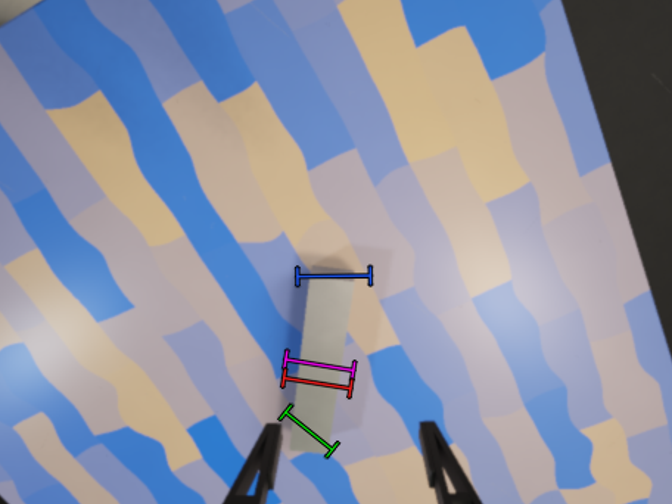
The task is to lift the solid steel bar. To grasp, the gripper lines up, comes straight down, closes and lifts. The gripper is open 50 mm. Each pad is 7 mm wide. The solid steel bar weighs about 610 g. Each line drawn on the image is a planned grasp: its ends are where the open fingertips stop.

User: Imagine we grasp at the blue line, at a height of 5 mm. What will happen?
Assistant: It swings in the fingers, since they grip too far from its center of mass.
